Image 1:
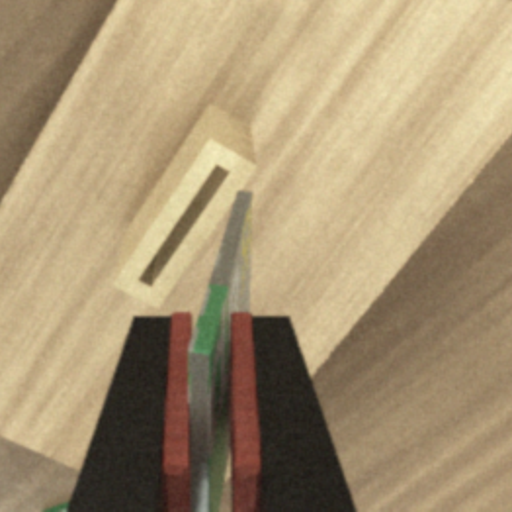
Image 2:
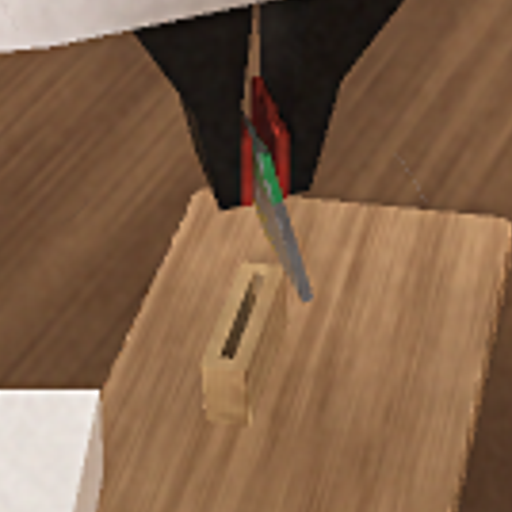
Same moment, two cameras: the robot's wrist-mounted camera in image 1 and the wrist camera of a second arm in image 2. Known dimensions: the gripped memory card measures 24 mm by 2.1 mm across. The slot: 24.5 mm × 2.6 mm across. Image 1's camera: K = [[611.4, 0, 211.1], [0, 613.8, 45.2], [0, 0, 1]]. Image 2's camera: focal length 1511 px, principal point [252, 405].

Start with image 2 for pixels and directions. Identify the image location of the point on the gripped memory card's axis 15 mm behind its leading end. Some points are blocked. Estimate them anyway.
[268, 201]

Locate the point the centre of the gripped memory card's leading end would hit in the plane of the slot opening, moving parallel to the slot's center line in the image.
[290, 304]

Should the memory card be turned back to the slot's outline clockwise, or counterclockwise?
clockwise

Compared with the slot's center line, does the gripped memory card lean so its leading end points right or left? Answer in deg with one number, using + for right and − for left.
11.3

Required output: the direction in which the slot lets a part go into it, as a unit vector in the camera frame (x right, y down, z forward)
[0.06, 0.72, 0.69]

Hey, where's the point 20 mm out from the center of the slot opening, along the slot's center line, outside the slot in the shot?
[236, 228]

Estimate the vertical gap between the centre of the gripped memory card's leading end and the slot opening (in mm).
9.2 mm

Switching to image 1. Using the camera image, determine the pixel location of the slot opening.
[182, 227]

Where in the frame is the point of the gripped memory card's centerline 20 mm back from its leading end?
[220, 369]

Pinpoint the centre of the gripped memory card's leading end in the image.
[243, 267]

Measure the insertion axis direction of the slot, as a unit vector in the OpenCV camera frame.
[0.00, -0.29, 0.96]

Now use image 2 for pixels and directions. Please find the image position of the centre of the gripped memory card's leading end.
[288, 266]

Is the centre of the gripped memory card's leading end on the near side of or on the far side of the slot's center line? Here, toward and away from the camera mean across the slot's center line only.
Far side

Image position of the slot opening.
[243, 314]

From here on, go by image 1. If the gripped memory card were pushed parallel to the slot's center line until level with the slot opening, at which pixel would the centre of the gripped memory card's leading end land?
[240, 230]

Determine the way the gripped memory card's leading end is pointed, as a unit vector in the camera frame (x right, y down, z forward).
[0.18, -0.22, 0.96]

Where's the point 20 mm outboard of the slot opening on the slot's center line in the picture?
[176, 319]

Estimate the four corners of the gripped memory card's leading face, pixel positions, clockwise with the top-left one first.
[237, 189], [252, 190], [249, 341], [235, 339]
